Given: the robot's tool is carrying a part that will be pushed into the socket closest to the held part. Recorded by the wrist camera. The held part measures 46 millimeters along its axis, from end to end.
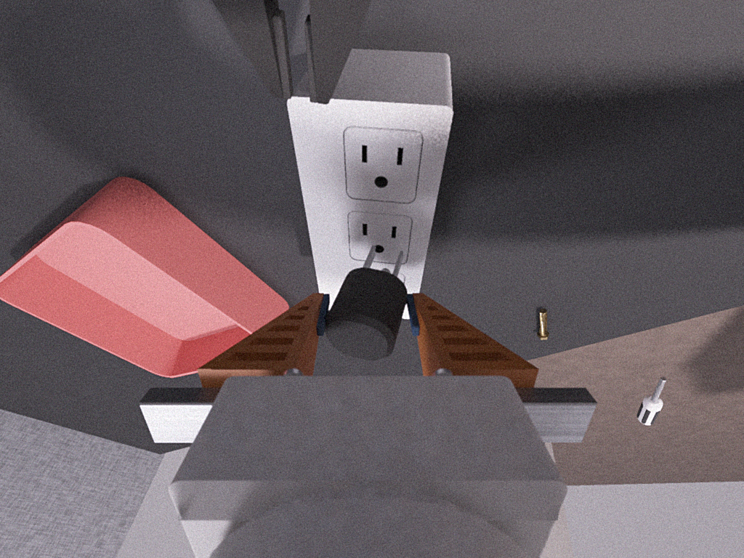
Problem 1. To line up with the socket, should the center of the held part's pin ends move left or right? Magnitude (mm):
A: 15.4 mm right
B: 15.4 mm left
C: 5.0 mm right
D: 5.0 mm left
D

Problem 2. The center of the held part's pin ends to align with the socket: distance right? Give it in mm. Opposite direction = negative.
-5.0

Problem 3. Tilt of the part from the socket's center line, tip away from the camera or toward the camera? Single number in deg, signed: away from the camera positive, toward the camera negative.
5.3

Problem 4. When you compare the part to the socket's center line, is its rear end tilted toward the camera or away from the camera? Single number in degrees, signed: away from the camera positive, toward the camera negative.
-5.3

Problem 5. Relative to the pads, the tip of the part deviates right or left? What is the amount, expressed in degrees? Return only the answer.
Right, 15.9°

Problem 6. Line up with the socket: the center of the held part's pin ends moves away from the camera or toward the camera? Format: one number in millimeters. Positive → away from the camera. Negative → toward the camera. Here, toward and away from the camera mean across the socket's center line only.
-8.6

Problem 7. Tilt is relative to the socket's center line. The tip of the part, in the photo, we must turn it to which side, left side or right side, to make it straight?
left

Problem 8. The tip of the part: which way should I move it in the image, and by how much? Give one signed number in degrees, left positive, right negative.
8.7°
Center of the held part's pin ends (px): (386,261)
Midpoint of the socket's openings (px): (379,239)
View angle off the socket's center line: 43.3°
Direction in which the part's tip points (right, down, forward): [0.27, -0.66, 0.70]
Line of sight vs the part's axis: 42.0°
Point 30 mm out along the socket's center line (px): (370,292)
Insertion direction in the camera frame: [0.13, -0.76, 0.64]
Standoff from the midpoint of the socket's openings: 4.6 mm
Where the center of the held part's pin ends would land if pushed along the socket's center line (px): (387,254)
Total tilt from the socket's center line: 10.2°
